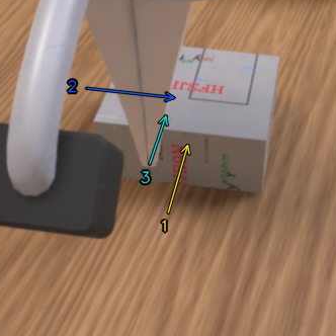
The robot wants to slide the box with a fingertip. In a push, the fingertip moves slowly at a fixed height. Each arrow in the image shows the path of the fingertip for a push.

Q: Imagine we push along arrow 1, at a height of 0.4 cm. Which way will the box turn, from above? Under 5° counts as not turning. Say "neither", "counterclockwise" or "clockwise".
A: neither
